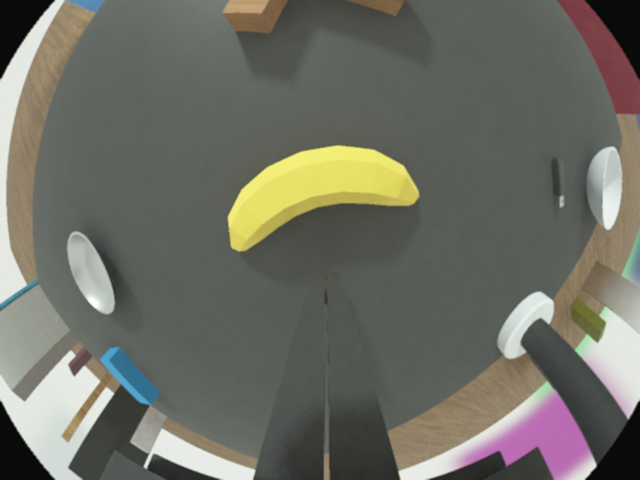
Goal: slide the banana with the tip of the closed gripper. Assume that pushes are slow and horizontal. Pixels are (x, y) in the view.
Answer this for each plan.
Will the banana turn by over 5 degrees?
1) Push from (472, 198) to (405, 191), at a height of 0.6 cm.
No
